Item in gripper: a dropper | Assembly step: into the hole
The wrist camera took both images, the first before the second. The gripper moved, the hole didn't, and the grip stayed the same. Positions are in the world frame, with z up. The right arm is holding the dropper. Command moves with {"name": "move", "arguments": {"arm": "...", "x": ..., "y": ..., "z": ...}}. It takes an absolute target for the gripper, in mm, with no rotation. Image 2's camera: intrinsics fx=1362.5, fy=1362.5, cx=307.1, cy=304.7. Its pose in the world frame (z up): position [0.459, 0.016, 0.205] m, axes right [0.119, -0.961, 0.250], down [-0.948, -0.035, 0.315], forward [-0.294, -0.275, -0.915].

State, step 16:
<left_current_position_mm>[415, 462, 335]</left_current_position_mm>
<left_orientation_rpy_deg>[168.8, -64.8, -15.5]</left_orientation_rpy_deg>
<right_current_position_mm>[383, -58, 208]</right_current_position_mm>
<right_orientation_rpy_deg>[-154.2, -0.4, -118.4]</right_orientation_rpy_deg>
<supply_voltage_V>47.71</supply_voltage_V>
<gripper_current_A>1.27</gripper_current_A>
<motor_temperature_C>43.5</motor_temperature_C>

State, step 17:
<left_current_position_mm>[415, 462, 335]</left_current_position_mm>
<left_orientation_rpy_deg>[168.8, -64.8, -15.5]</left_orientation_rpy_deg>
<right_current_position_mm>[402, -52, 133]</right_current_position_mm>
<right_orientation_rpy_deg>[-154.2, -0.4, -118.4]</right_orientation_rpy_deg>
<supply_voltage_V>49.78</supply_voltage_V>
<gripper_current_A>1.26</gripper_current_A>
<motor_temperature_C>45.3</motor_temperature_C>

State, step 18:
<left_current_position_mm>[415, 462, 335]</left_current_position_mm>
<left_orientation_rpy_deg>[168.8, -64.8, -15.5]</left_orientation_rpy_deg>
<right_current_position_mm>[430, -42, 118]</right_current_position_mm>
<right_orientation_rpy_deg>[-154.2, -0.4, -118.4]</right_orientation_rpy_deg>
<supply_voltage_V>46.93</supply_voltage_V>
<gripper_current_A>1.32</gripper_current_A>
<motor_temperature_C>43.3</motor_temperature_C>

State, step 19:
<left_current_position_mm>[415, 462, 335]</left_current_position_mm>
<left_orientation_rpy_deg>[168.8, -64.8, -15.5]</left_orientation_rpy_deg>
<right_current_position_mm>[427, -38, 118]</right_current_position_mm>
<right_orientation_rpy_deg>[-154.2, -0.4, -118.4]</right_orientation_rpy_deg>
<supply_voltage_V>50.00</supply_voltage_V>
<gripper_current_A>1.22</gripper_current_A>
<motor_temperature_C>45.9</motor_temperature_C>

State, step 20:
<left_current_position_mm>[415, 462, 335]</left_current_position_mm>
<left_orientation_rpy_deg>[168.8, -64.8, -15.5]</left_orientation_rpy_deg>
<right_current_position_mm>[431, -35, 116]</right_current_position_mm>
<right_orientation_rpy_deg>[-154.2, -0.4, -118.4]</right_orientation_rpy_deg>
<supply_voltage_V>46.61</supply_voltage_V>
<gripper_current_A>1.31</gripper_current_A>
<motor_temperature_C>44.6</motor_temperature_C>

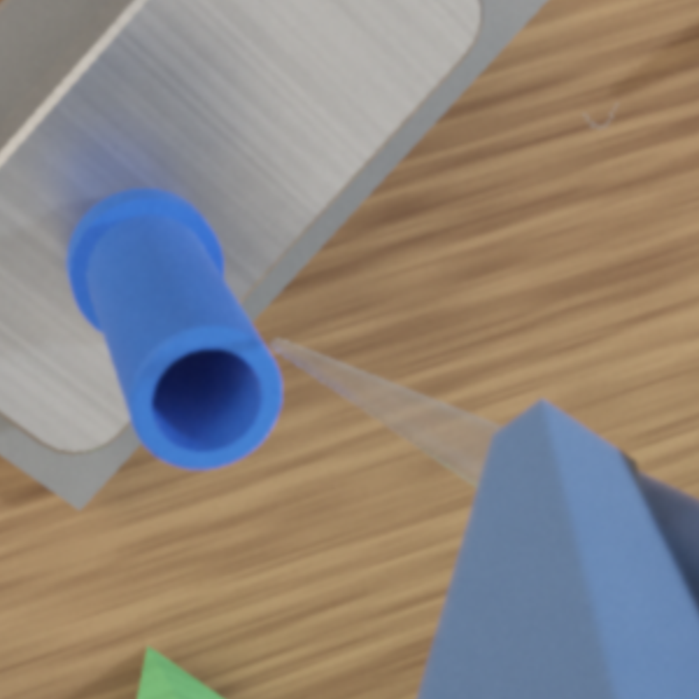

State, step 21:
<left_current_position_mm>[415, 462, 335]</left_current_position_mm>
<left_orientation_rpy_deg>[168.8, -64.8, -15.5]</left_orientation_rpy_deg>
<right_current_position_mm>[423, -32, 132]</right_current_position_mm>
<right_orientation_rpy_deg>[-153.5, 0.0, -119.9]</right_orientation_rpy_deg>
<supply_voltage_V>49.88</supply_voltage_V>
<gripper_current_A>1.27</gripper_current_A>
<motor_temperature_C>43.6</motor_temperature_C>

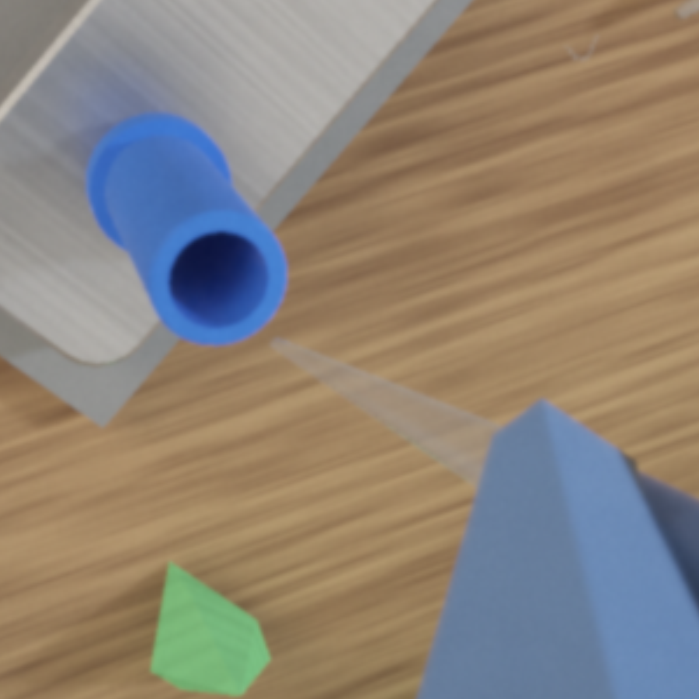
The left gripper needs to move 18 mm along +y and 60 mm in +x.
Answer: {"name": "move", "arguments": {"arm": "left", "x": 475, "y": 480, "z": 335}}
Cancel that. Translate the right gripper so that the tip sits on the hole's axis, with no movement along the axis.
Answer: {"name": "move", "arguments": {"arm": "right", "x": 424, "y": -30, "z": 132}}
